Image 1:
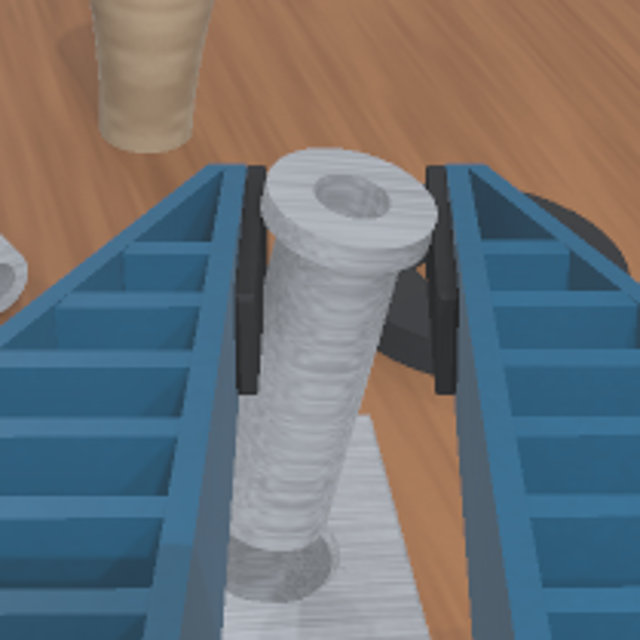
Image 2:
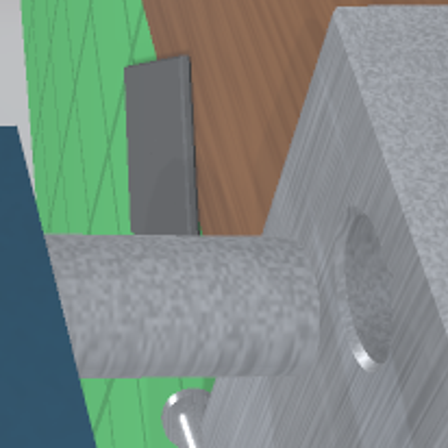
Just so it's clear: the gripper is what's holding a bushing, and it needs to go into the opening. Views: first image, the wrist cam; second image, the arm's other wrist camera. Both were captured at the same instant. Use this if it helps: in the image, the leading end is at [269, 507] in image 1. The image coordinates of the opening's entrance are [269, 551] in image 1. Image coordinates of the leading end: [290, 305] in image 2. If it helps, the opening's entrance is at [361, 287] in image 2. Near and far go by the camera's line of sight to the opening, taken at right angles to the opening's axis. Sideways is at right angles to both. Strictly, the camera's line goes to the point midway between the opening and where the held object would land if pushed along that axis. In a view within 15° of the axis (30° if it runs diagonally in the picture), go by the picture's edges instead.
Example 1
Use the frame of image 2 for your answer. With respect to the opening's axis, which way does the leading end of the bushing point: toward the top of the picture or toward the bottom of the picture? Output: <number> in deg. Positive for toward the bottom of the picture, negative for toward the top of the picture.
1

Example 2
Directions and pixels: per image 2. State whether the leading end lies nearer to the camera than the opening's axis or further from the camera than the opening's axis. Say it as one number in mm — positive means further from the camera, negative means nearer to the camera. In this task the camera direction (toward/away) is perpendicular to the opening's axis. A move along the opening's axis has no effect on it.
0.0

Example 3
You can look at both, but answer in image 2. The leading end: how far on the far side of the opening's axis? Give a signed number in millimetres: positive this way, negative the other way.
0.0

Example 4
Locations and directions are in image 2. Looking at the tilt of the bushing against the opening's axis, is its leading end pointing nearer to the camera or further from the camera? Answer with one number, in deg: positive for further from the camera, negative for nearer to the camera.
8

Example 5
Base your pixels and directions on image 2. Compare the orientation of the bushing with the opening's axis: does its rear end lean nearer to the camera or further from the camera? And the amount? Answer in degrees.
8 degrees nearer
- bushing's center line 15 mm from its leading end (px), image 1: [313, 344]
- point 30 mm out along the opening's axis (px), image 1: [299, 207]
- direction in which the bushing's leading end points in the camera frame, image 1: [-0.22, 0.89, 0.41]
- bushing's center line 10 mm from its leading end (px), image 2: [147, 304]
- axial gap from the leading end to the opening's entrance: 5.0 mm
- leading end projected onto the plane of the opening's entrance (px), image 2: [363, 303]
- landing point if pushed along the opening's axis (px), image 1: [265, 559]

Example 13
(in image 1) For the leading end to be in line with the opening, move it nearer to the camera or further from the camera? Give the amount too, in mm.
0.9 mm further

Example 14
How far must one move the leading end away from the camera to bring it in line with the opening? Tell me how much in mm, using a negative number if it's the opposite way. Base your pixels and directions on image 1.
0.9
